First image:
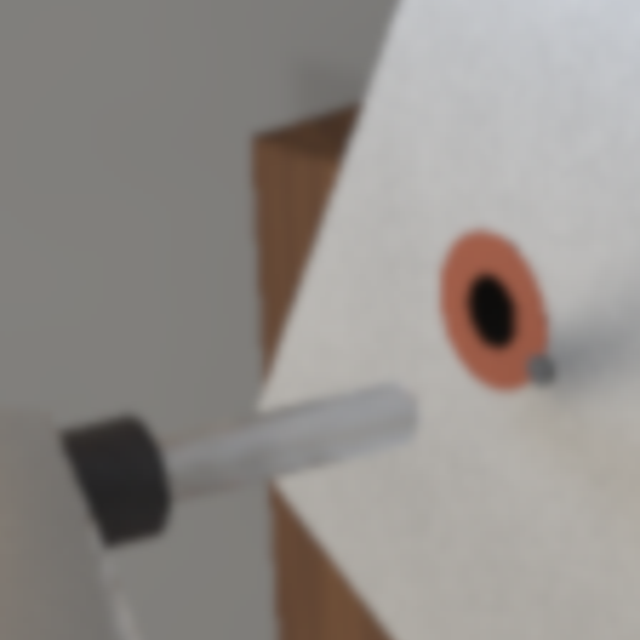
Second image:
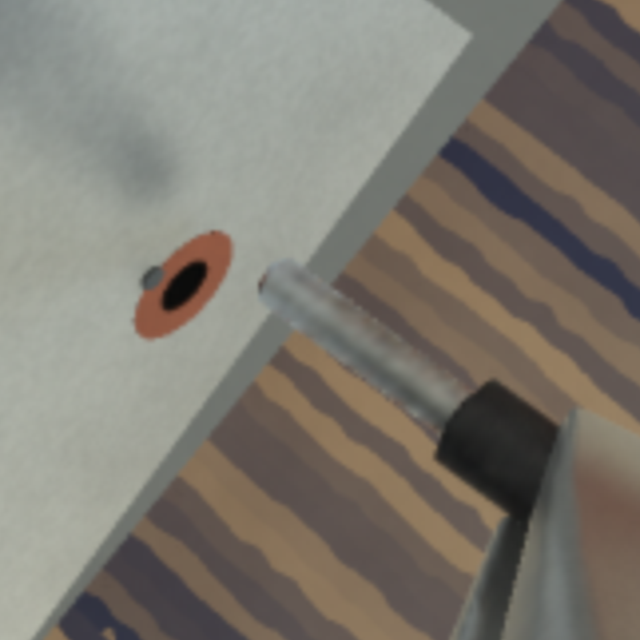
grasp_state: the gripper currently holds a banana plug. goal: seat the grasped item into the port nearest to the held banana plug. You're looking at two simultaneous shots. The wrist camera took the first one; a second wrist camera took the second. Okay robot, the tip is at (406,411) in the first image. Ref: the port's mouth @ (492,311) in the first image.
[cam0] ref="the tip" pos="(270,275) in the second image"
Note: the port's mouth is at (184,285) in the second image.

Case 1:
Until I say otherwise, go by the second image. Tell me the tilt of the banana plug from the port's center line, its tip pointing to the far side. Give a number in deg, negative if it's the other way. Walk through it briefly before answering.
Tip at (270,275)
20 mm back along its center line: (487,436)
If it were straight, that would be at (473,445)
The difference has a component of 6.2 px to the far side
At about 3.93 px/mm, that's 6.2 / 3.93 = 1.6 mm
Its rear end leans asin(1.6 / 20) = 5° that way, so its tip points to the near side
So: -5
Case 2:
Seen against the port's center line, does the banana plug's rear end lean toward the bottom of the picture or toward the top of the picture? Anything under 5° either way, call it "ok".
ok
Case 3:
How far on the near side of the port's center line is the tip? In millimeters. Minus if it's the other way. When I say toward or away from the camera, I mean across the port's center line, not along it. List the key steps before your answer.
The second image: tip at (270,275), port at (184,285)
The first image: tip at (406,411), port at (492,311)
Let g be the gap along the axis, d the offset away from the second image's camera, and s the offset downward in the second image
s ≈ -4.6 mm
In the second image it looks 4.1 mm out along the axis: 0.9 g + 0.43 d + 0.01 s = 4.1
In the first image it looks 4.4 mm across the axis (down is positive): -0.89 d - 0.45 s = 4.4
Solving: g = 5.9 mm, d = -2.6 mm
So: 2.6
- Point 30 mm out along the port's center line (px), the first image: (66,432)
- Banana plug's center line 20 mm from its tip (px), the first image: (110,483)
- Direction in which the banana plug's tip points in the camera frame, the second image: [-0.80, -0.59, 0.11]
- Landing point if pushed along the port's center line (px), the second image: (212,228)
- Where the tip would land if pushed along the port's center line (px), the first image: (482,388)
